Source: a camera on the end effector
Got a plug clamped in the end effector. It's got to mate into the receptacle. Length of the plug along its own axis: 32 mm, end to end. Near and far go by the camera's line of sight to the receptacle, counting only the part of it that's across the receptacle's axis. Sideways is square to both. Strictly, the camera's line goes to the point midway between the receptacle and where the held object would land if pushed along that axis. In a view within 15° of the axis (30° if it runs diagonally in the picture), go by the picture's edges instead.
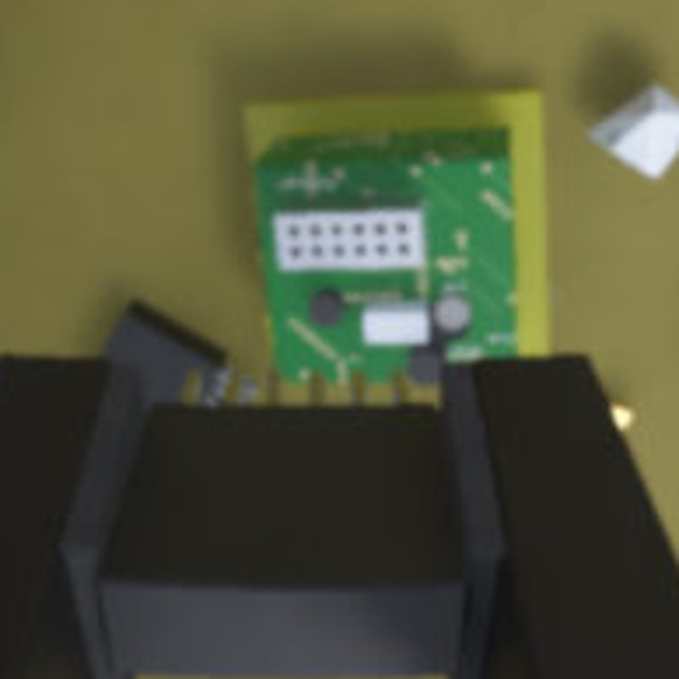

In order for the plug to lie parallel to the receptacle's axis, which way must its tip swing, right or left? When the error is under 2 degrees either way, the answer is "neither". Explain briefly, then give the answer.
Tip at (296, 395)
30 mm back along its center line: (283, 620)
If it were straight, that would be at (203, 615)
The difference has a component of 74.6 px right
At about 16.19 px/mm, that's 74.6 / 16.19 = 4.6 mm
Its back end leans asin(4.6 / 30) = 9° that way, so its tip points left
=> Right

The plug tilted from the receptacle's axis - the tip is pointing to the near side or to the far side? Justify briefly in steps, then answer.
Tip at (296, 395)
30 mm back along its center line: (283, 620)
If it were straight, that would be at (203, 615)
The difference has a component of 22.2 px to the near side
At about 11.46 px/mm, that's 22.2 / 11.46 = 1.9 mm
Its back end leans asin(1.9 / 30) = 4° that way, so its tip points to the far side
=> Far side

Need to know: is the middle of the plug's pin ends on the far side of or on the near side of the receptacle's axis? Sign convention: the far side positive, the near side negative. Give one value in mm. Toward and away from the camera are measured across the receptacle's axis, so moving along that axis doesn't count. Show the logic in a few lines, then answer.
Tip at (296, 395), receptacle at (348, 240)
Gap along the axis ≈ 77.6 mm
Pushed straight in, it lands at (394, 156)
Its miss has a component of 95.2 px to the near side
Scale that way ≈ 6.0 px/mm
Offset = 95.2 / 6.0 = 15.9 mm
=> -15.9
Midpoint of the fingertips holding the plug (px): (293, 451)
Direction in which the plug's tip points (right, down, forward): [0.01, -0.20, 0.98]
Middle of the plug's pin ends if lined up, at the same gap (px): (223, 519)
